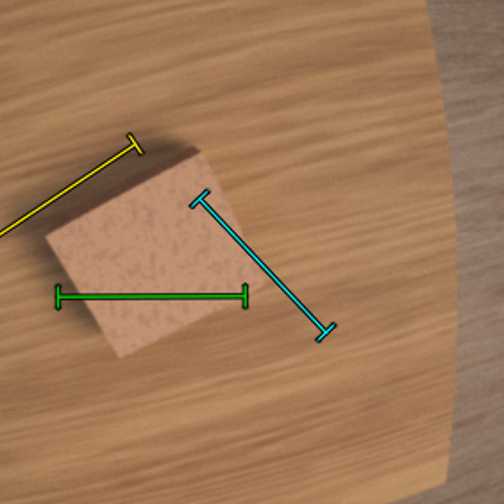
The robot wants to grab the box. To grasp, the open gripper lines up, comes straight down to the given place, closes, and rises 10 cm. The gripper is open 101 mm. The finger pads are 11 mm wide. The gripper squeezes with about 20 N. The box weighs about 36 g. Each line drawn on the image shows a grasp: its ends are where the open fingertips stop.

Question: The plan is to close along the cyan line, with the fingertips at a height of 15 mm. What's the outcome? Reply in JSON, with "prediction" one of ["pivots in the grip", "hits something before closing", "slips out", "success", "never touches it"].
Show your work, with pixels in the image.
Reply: Open fingertips: (199, 198) and (325, 332)
Way in: a finger hits the box at (194, 211).
Answer: {"prediction": "hits something before closing"}
